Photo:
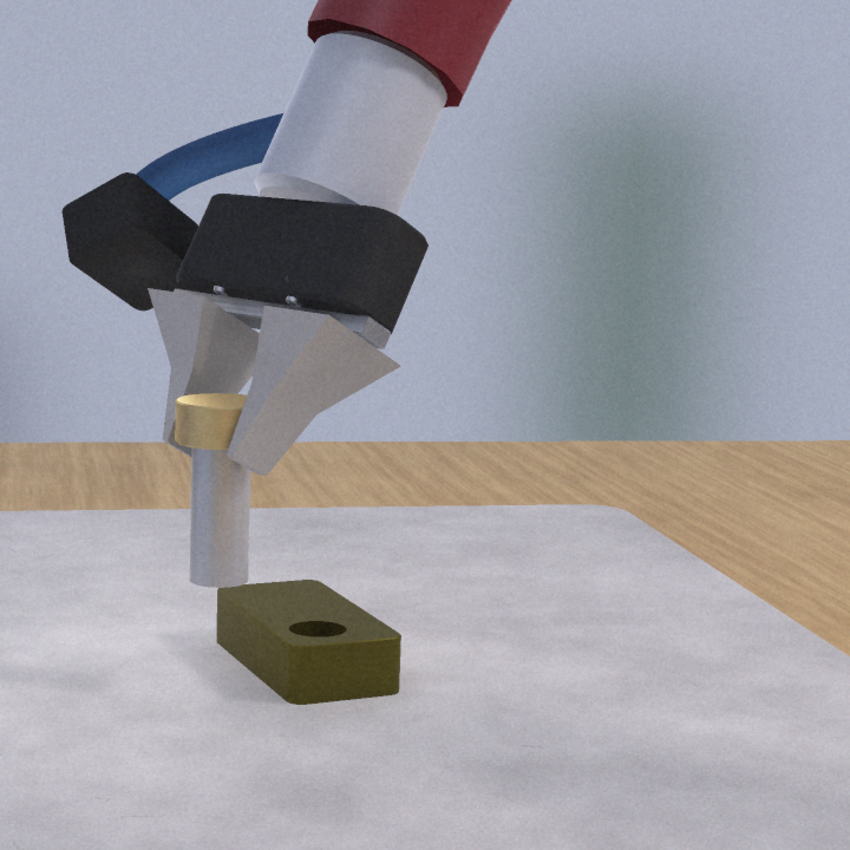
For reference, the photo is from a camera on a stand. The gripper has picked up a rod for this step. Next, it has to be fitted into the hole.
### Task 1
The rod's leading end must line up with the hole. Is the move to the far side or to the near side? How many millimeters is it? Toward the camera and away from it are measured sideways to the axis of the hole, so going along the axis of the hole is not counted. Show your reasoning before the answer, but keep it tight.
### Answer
Lower end at (218, 580), hole at (317, 628)
Gap along the axis ≈ 17.1 mm
Pushed straight in, it lands at (217, 633)
Its miss has a component of 6.2 px to the near side
Scale that way ≈ 0.89 px/mm
Offset = 6.2 / 0.89 = 7.0 mm
Answer: Far side, 7.0 mm
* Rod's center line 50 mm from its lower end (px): (221, 421)
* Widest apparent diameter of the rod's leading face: 58 px
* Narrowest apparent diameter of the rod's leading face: 15 px
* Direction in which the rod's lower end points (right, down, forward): [-0.04, 0.99, 0.17]
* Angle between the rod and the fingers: 29 degrees
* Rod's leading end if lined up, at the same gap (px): (319, 576)
